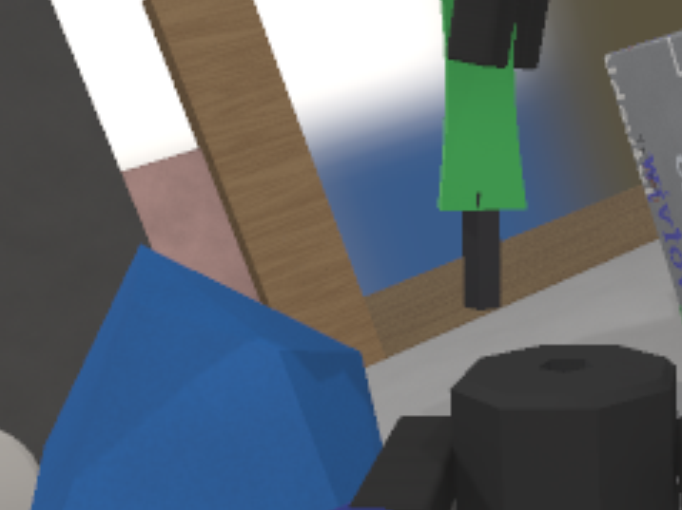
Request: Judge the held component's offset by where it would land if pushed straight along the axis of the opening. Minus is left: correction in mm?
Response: 11.6 mm
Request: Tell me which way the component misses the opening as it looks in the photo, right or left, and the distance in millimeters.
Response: Left, 11.6 millimeters
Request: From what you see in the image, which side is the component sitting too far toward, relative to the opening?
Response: The left
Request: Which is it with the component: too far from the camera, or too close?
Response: Too far from the camera, 40.8 mm.
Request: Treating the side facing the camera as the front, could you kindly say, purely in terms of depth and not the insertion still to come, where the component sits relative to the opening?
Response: Behind it
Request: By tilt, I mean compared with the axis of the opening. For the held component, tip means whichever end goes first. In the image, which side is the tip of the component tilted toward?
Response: Left
